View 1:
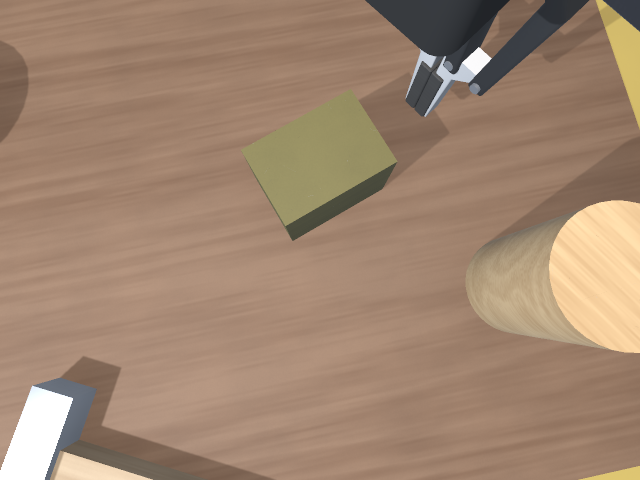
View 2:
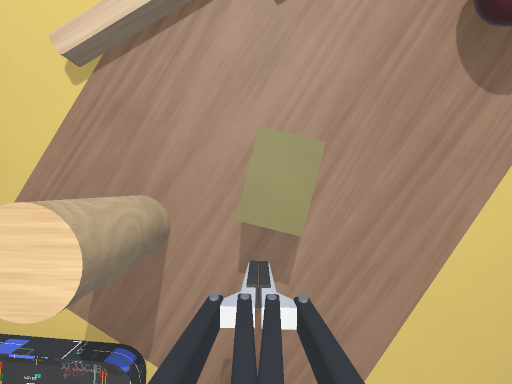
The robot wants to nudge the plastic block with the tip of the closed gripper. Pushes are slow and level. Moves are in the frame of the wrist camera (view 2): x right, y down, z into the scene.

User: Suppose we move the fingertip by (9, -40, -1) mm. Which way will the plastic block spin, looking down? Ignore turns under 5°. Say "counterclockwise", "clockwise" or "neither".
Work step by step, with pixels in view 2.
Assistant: The push goes from (258, 269) to (270, 215).
In view 2, it goes mostly up.
The center of mass is at (277, 182).
The push's line passes through the center of mass.
Pushing up, through the center of mass, slides it with almost no turn.
Answer: neither

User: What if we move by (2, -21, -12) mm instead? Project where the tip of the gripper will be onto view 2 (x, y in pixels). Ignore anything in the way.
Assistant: (261, 245)
